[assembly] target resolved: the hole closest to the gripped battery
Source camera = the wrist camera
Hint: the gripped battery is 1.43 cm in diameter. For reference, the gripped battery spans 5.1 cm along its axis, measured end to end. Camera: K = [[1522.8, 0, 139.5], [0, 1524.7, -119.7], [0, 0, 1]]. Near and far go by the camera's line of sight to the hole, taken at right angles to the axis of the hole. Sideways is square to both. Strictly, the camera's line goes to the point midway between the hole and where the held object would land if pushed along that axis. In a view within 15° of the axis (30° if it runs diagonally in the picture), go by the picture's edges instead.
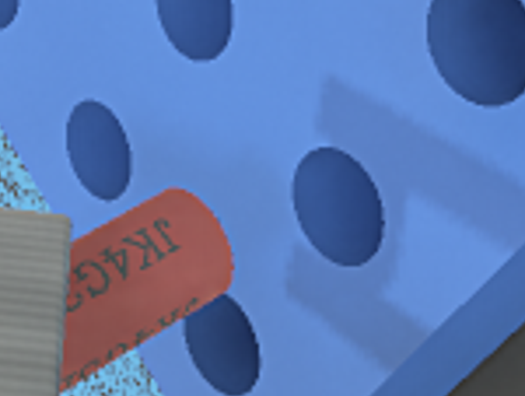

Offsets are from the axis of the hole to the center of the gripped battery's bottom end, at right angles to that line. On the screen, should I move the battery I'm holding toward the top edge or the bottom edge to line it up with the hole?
bottom
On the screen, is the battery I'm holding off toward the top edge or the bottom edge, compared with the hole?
top
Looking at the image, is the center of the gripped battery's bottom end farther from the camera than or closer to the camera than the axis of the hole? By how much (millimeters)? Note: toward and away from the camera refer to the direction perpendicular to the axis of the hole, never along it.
8 mm closer
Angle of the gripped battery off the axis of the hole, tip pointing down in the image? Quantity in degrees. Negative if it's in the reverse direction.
-7.8
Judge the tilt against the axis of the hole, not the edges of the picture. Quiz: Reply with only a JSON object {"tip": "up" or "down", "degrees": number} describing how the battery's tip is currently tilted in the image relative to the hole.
{"tip": "up", "degrees": 7.8}
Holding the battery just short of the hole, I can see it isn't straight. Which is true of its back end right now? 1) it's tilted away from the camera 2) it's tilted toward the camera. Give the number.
1
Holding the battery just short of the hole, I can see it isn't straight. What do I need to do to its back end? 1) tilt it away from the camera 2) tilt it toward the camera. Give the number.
2
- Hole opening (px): (336, 206)
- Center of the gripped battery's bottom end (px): (196, 239)
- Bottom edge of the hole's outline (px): (360, 265)
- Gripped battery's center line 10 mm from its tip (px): (134, 275)
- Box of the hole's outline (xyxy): [292, 147, 384, 266]
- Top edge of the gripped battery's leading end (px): (169, 187)
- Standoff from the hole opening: 33 mm
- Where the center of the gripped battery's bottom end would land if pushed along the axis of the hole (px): (367, 173)
